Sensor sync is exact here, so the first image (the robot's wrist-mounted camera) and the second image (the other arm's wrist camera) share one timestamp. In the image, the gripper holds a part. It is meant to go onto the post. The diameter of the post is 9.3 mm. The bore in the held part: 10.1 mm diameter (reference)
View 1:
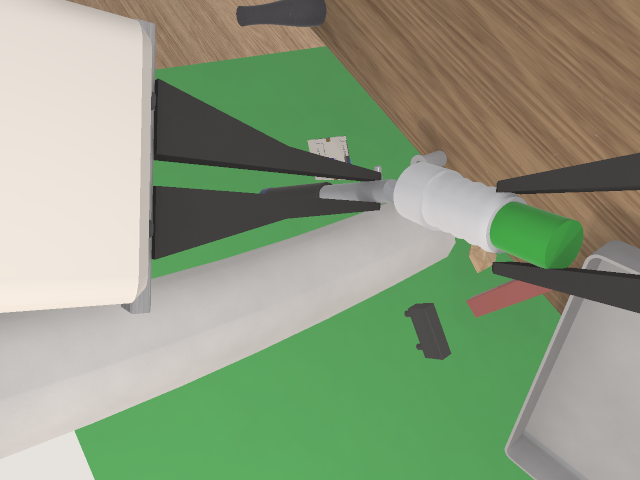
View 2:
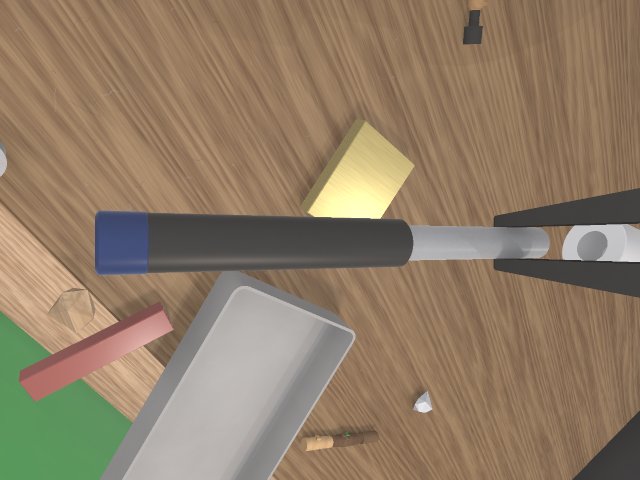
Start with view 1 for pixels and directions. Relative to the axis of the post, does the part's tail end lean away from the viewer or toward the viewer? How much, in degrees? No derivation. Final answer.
3° toward

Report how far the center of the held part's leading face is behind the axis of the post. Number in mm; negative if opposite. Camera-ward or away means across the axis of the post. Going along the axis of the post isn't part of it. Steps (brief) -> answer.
View 1: leading end at [416, 190], post at [392, 190]
View 2: leading end at [591, 246], post at [536, 242]
Let g be the gap along the axis, d the offset away from view 1's camera, and s the offset downward in view 1
s ≈ 0.6 mm
In view 1 it looks 8.8 mm out along the axis: 0.64 g + 0.77 d = 8.8
In view 2 it looks 15.8 mm out along the axis: 0.65 g - 0.76 d - 0.08 s = 15.8
Solving: g = 19.1 mm, d = -4.5 mm
Answer: -4.5

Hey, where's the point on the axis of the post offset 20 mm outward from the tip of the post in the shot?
[427, 188]

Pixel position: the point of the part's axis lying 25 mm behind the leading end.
[466, 209]

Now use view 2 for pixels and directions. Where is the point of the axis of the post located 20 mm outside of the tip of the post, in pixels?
[580, 242]

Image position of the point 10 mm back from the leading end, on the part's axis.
[612, 254]

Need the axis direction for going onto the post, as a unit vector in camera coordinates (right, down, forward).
[-0.91, 0.00, -0.41]

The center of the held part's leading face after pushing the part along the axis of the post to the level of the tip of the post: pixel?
[549, 246]

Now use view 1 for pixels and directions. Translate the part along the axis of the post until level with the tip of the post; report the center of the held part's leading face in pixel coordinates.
[383, 192]
